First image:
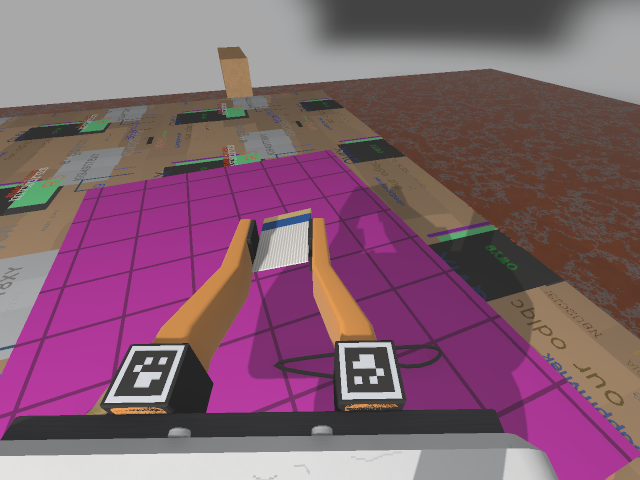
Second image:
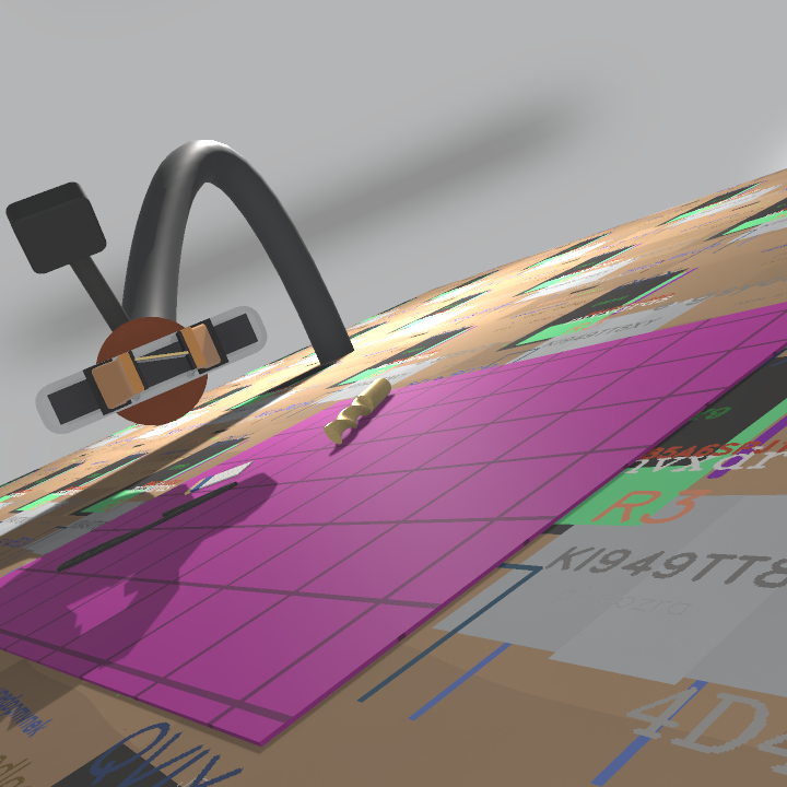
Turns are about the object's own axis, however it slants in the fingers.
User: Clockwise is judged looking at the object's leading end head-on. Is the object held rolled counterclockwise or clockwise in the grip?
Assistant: Clockwise

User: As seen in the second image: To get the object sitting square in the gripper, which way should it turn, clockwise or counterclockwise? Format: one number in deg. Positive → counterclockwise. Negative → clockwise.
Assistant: 15

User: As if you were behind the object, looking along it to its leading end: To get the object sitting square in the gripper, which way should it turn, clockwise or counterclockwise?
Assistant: Clockwise

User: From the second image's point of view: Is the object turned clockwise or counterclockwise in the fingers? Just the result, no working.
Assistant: Clockwise
